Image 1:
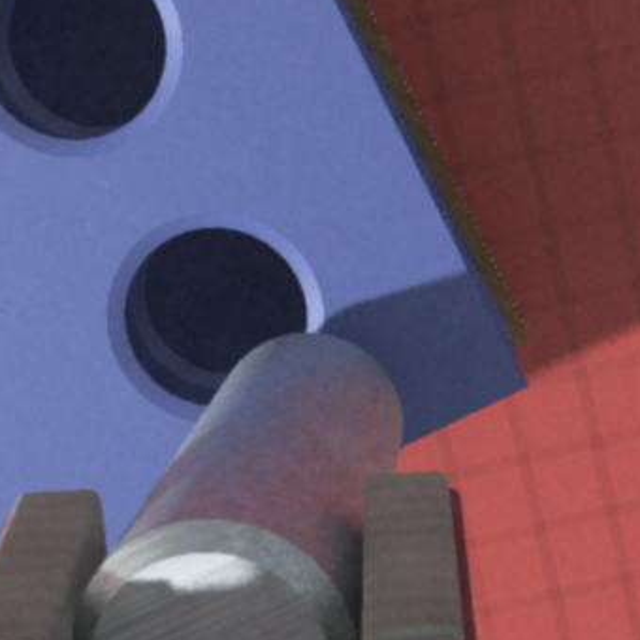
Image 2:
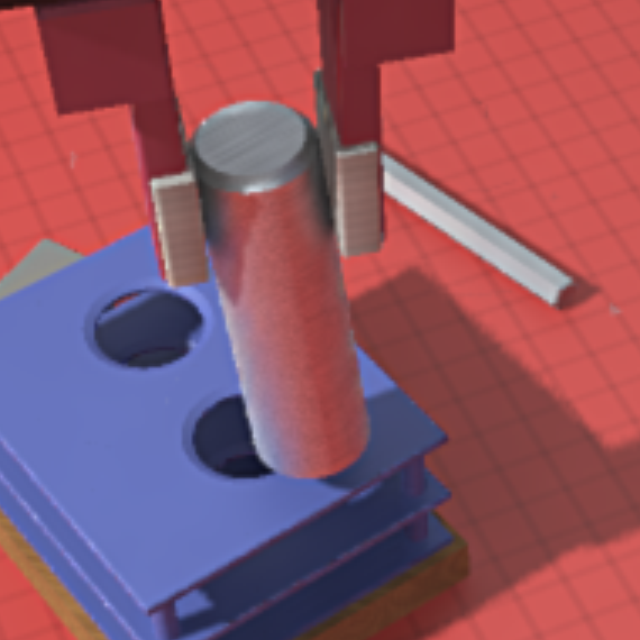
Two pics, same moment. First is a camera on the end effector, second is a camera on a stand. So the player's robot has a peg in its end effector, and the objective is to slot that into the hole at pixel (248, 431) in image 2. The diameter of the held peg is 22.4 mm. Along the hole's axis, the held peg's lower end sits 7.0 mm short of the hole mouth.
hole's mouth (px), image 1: [215, 319]
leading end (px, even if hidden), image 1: [311, 420]
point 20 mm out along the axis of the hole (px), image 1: [198, 354]
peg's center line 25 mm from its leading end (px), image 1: [287, 476]
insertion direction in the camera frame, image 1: [-0.03, -0.21, 0.98]
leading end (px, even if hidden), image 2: [313, 440]
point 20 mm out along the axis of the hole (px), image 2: [238, 363]
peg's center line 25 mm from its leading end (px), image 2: [295, 353]
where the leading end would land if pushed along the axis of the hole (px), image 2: [316, 463]
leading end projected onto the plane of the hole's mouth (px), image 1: [313, 405]
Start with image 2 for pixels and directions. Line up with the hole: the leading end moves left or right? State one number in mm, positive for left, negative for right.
12.3
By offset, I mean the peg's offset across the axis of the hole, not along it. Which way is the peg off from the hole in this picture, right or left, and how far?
Right, 12.3 mm
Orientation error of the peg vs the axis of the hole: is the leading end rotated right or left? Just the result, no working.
right
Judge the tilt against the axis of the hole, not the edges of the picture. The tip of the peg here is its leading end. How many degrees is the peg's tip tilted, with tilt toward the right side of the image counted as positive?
3°
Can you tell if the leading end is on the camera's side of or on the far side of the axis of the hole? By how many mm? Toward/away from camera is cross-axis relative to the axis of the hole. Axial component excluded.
10.5 mm to the camera's side
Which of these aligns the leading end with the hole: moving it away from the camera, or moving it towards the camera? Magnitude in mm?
10.5 mm away
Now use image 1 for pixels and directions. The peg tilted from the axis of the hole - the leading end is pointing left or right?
right
